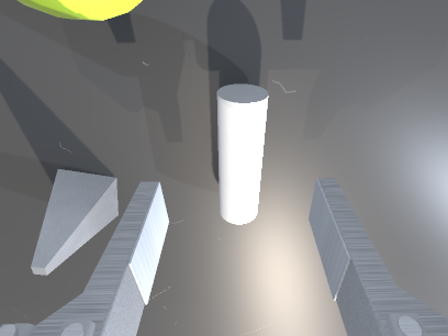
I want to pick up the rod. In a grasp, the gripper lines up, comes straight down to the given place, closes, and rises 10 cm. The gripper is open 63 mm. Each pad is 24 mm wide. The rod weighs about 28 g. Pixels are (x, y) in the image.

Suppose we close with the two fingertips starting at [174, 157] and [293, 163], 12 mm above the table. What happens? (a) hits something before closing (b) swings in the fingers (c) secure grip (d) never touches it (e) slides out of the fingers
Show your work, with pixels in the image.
Way in: clear.
The fingers overlap it by 11 mm from their tips.
Width at the pads: 22 mm
Once gripped, the pads press on it about 5° from head-on.
Weight: about 28 g
Center of mass: [240, 159], 0 mm horizontally from the middle of where it's gripped
The pads can hold that.
Answer: c
